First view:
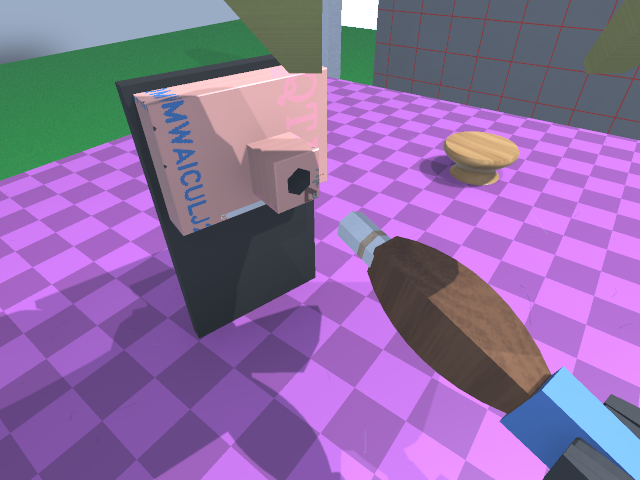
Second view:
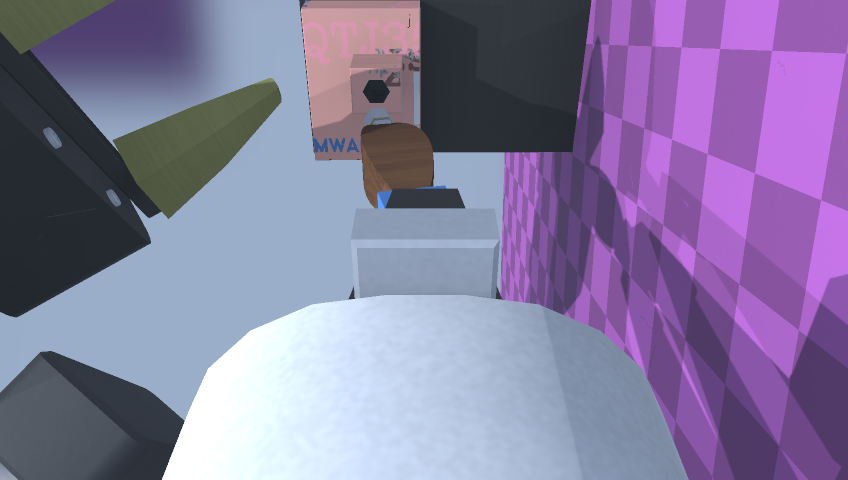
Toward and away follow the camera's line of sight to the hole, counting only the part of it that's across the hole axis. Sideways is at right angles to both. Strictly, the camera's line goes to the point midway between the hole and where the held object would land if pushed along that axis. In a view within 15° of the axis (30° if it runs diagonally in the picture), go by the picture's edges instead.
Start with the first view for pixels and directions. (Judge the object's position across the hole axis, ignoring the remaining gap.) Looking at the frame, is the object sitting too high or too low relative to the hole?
Too low
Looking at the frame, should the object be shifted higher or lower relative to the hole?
Higher
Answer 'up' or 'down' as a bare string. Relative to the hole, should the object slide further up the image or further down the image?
up
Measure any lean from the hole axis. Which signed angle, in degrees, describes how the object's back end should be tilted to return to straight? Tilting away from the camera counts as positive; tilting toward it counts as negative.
-9°
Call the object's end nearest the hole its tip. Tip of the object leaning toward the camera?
Yes
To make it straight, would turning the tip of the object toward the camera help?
No
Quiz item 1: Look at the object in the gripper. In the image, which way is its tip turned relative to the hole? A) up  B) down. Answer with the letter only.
A
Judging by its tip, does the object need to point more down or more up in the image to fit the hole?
down
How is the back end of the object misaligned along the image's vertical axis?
Tilted down
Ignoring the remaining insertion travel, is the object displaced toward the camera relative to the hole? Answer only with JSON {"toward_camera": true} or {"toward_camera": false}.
{"toward_camera": false}
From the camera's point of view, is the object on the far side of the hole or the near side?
The far side
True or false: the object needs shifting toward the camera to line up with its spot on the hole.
True
